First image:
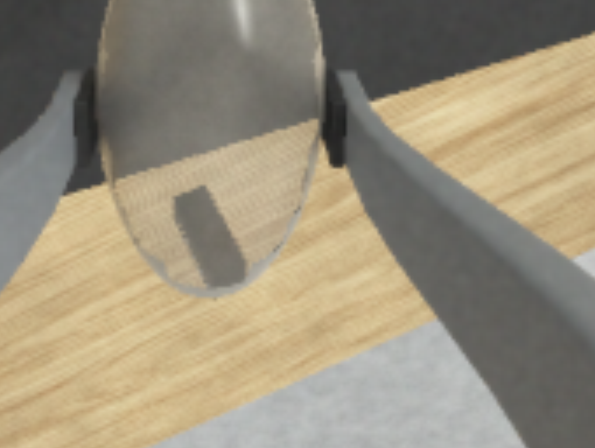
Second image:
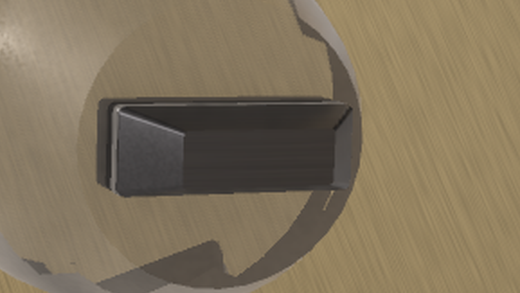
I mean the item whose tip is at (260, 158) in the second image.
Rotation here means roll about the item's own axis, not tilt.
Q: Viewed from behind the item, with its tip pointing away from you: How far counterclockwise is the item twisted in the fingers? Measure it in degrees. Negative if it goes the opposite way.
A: 24
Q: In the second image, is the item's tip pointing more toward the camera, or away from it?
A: toward
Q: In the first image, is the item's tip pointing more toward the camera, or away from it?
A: away
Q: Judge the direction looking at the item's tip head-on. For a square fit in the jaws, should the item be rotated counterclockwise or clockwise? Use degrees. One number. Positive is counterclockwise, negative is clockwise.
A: 24
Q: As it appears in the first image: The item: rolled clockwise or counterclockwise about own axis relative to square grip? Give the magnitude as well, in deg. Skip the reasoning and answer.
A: counterclockwise, 24 degrees
